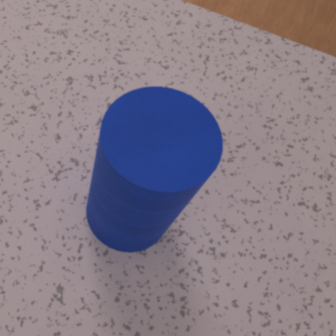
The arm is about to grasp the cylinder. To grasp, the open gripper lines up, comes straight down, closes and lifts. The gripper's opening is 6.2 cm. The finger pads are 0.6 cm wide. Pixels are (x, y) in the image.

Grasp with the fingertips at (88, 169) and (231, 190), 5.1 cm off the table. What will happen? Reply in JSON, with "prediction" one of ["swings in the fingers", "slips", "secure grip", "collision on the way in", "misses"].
{"prediction": "secure grip"}
